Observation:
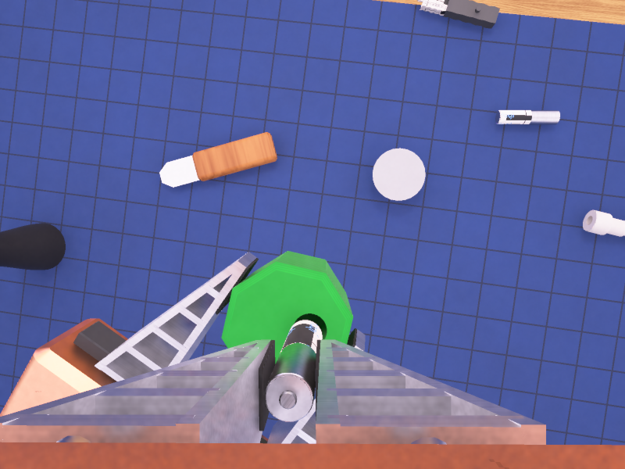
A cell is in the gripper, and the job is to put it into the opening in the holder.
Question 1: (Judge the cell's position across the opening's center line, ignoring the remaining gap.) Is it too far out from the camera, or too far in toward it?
Too far out from the camera, 1.0 mm.
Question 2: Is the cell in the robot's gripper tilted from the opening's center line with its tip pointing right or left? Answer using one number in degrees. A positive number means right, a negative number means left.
+2
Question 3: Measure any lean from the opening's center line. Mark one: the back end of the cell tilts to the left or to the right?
left
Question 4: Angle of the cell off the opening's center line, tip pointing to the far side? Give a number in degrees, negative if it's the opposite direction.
-1
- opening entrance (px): [309, 330]
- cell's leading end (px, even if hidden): [305, 336]
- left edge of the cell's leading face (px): [289, 333]
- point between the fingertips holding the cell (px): [296, 364]
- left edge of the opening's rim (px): [292, 328]
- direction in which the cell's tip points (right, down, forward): [0.06, -0.05, 1.00]
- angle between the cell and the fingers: 2°
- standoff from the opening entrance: 3.6 mm
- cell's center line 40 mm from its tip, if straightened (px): [297, 388]
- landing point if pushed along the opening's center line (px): [306, 333]
